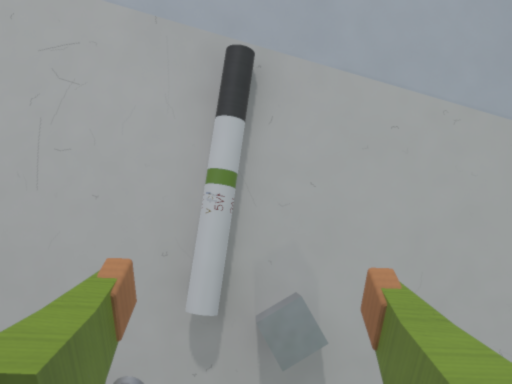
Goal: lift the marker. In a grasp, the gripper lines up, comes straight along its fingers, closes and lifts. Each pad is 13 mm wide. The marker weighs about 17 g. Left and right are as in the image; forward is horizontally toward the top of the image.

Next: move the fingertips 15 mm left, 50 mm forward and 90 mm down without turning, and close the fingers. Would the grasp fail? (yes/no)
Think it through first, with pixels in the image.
Open fingertips: (157, 174) and (283, 178)
Their height above the table: 11 mm
Way in: clear.
The fingers overlap it by 11 mm from their tips.
Width at the pads: 15 mm
Once gripped, the pads press on it about 5° from head-on.
Weight: about 17 g
Center of mass: (222, 174)
The pads can hold that.
Answer: no

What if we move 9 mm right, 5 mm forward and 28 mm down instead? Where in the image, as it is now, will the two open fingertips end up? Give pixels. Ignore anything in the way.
(183, 262) and (367, 269)

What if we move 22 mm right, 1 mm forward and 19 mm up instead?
(204, 278) and (474, 288)

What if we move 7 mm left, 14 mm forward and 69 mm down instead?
(161, 242) and (305, 247)

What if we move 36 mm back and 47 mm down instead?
(164, 371) and (334, 377)

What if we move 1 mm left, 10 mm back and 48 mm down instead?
(164, 300) and (329, 306)
